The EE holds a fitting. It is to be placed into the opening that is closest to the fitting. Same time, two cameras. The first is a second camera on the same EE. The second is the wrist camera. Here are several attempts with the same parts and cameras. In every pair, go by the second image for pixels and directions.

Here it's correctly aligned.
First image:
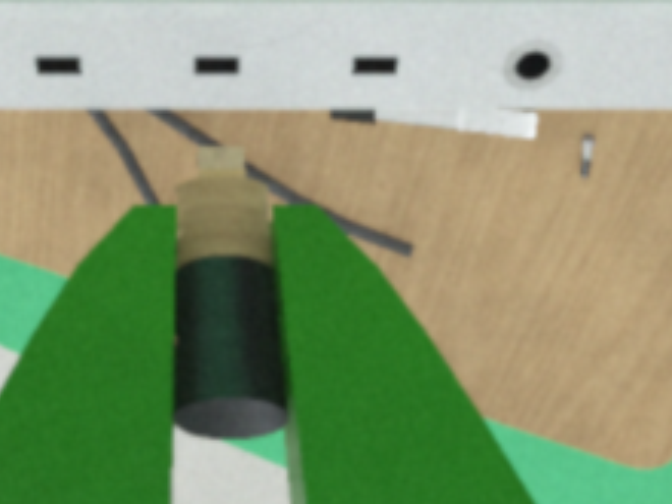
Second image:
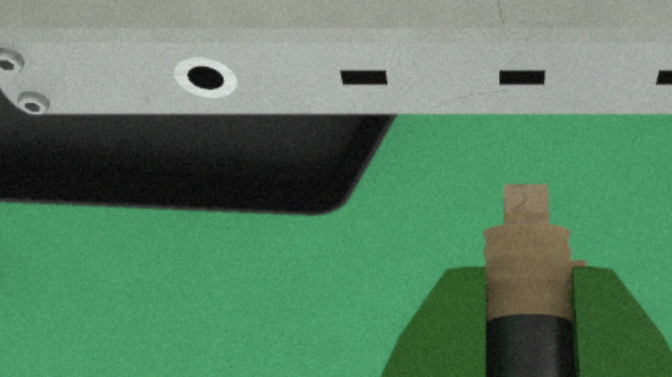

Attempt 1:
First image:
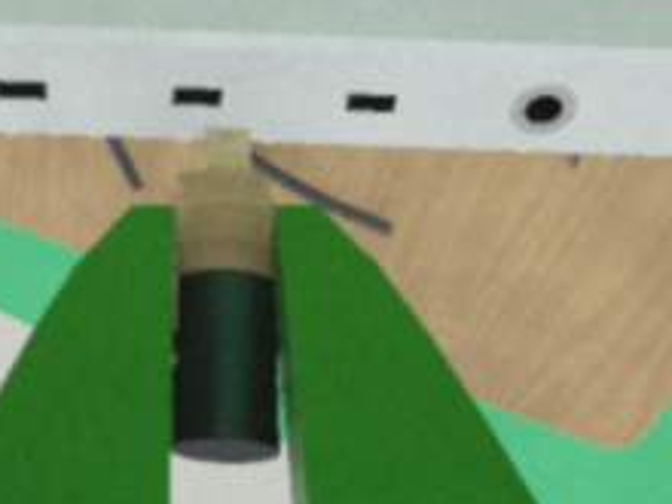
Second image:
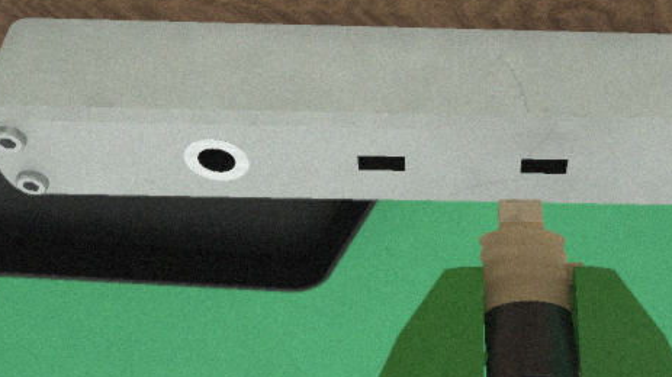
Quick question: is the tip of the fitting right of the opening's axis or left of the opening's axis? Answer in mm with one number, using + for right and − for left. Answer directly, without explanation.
-4.1

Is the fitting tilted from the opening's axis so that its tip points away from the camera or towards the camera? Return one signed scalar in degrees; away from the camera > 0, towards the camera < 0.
+10.0

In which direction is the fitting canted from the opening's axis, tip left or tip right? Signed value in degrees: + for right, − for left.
-1.8

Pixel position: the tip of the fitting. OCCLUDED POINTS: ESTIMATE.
(519, 205)

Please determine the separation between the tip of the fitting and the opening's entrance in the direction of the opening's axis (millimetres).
7.7
